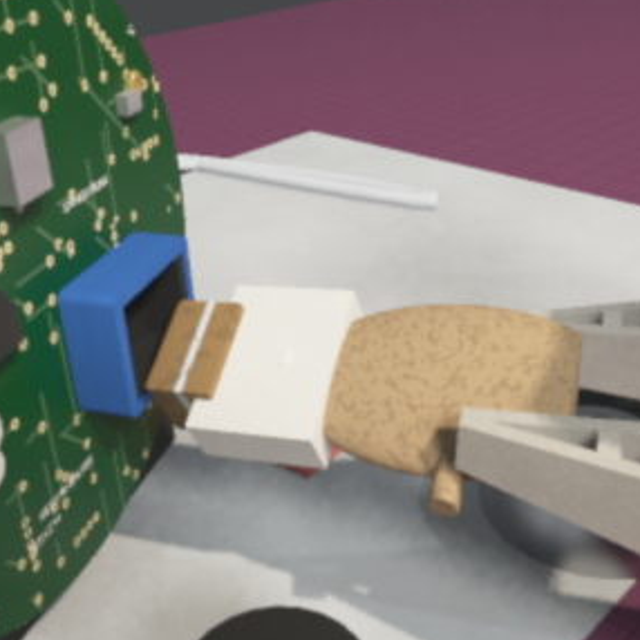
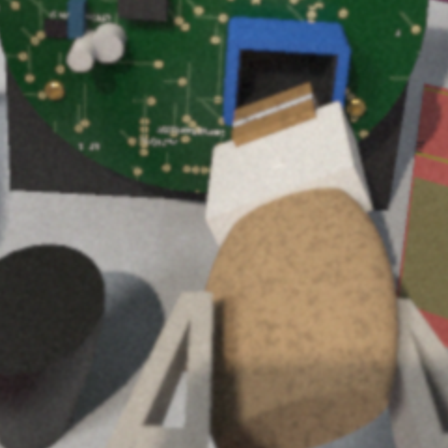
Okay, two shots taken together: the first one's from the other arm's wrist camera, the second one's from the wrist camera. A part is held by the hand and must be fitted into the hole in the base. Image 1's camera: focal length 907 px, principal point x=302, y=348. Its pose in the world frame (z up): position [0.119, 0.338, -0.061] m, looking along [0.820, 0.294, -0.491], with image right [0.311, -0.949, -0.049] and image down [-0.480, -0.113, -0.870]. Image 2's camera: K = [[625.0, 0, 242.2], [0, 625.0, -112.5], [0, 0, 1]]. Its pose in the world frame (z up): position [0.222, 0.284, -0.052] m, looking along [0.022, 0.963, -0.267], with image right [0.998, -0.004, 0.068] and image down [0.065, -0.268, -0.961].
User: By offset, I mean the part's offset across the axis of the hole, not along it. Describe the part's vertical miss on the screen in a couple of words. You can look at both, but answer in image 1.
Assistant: Too far down

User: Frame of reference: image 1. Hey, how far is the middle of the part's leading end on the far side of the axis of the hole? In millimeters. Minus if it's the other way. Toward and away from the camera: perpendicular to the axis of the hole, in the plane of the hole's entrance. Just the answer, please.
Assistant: 3.9

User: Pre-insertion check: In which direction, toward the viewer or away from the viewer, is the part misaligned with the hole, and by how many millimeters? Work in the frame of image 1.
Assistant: Away from the viewer, 3.9 mm

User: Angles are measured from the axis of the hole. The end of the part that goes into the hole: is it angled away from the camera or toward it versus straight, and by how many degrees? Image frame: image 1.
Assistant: Away from the camera, 4.3°

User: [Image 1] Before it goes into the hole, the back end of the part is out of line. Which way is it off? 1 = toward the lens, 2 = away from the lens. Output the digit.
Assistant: 1

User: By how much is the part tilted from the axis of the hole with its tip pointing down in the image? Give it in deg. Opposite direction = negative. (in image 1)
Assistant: 2.4

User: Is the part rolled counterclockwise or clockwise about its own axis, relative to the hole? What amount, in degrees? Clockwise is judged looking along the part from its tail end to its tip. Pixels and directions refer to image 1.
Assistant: Counterclockwise, 27.1°

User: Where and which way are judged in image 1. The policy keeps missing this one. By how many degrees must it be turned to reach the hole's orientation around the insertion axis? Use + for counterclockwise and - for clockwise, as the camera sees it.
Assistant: -27.1°

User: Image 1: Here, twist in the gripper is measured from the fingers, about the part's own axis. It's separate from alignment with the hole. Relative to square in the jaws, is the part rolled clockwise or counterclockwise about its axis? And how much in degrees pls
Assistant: Counterclockwise, 26.9°

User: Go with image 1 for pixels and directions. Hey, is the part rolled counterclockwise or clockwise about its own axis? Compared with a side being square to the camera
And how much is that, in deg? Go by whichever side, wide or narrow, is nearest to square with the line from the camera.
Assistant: Clockwise, 31.1°

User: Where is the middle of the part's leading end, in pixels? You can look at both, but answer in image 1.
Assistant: x=176, y=364

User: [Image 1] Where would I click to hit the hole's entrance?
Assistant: x=160, y=324

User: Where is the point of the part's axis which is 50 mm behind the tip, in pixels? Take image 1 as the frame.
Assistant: x=470, y=388

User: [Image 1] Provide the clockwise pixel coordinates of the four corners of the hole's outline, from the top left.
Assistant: x=125, y=309, x=181, y=257, x=191, y=336, x=139, y=395

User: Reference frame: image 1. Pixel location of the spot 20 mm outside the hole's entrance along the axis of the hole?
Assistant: x=273, y=337

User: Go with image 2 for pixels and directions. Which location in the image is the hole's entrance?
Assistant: x=285, y=85

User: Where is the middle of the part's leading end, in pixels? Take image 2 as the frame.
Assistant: x=283, y=120

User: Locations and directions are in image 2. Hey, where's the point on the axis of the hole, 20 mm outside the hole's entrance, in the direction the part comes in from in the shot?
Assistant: x=293, y=145

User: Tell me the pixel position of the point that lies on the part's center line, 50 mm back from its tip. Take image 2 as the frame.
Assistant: x=294, y=315

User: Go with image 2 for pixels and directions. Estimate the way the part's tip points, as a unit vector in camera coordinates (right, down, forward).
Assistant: [0.03, -0.19, 0.98]

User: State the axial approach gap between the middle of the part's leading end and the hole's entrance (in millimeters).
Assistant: 2.0 mm

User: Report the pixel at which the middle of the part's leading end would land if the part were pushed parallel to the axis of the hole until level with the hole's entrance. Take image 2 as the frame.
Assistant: x=282, y=114

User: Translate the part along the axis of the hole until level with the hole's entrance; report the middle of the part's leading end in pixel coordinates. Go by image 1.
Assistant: x=166, y=362

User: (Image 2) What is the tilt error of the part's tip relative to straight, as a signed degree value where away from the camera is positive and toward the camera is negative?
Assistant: +4.7°

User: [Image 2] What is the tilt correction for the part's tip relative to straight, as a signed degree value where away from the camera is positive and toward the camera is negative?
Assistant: -4.7°
